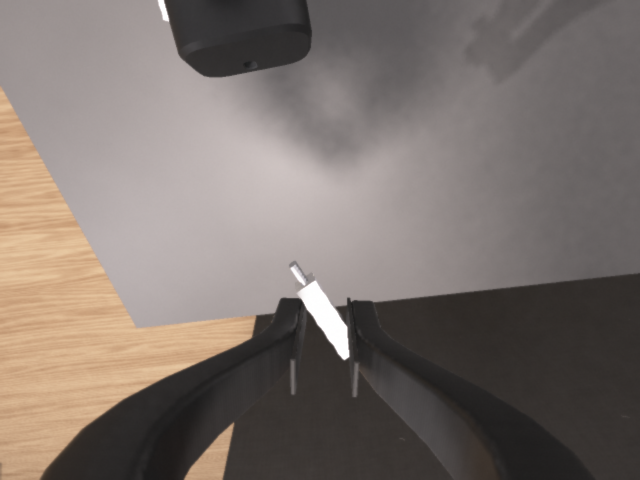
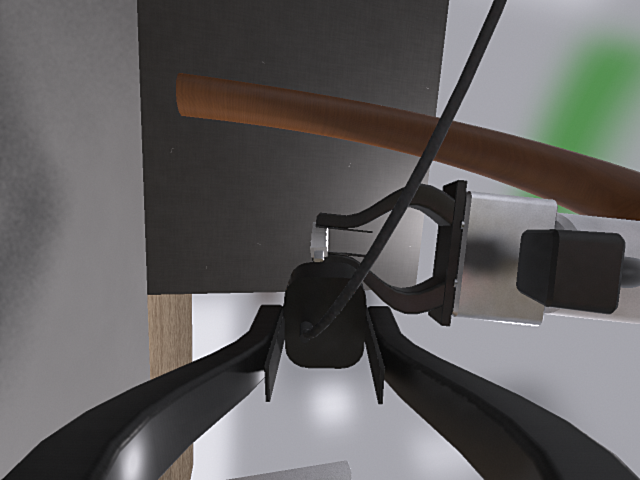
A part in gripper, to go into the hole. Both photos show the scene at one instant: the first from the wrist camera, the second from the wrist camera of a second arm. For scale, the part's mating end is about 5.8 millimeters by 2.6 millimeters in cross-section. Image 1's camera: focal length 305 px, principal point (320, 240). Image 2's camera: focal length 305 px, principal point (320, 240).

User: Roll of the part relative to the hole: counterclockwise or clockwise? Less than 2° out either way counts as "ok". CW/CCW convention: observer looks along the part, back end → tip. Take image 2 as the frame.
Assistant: Clockwise

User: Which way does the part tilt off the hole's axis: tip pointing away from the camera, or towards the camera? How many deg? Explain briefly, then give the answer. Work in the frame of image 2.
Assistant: Tip at (318, 260)
30 mm back along its center line: (320, 230)
If it were straight, that would be at (319, 246)
The difference has a component of 16.0 px towards the camera
At about 1.5 px/mm, that's 16.0 / 1.5 = 10.7 mm
Its back end leans asin(10.7 / 30) = 21° that way, so its tip points away from the camera
So: Away, 21°

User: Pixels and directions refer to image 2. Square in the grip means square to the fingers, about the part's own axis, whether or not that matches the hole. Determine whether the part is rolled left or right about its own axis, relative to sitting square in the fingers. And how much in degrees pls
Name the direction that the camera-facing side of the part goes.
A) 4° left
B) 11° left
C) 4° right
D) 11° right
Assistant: B

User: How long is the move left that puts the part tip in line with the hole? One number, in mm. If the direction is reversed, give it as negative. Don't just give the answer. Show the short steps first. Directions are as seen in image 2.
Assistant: Tip at (318, 260), hole at (308, 305)
Gap along the axis ≈ 58.7 mm
Pushed straight in, it lands at (314, 307)
Its miss has a component of 5.8 px right
Scale that way ≈ 2.68 px/mm
Offset = 5.8 / 2.68 = 2.2 mm
So: +2.2

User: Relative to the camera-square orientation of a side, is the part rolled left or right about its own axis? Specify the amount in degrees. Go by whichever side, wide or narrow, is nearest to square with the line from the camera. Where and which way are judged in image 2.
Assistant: Left, 8°
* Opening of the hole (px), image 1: (250, 65)
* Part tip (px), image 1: (292, 264)
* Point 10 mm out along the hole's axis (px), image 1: (259, 103)
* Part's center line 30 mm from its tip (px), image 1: (340, 333)
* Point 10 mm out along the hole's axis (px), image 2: (310, 294)
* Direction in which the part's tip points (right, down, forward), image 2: [-0.03, 0.57, -0.82]
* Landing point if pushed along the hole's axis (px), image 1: (246, 63)

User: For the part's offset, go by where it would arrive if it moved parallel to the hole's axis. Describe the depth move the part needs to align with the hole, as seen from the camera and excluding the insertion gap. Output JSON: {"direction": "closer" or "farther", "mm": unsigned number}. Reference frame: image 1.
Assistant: {"direction": "farther", "mm": 2.0}
